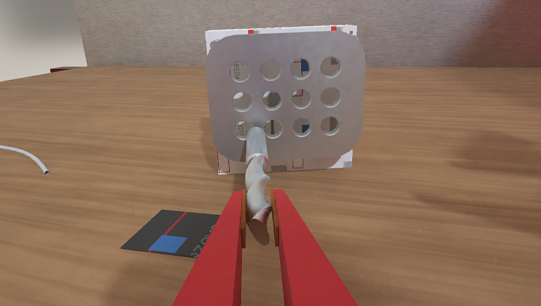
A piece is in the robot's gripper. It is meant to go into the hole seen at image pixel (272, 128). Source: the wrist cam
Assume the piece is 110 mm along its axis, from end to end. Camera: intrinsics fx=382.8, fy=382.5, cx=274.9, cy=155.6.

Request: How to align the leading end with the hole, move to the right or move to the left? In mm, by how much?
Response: right, 10.4 mm

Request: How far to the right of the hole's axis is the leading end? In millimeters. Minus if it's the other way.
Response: -10.4
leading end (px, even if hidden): (256, 135)
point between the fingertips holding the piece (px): (258, 197)
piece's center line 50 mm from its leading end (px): (257, 165)
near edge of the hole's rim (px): (271, 120)
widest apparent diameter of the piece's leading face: 15 px
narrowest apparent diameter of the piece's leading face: 14 px
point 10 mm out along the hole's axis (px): (273, 133)
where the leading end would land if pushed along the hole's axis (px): (255, 131)
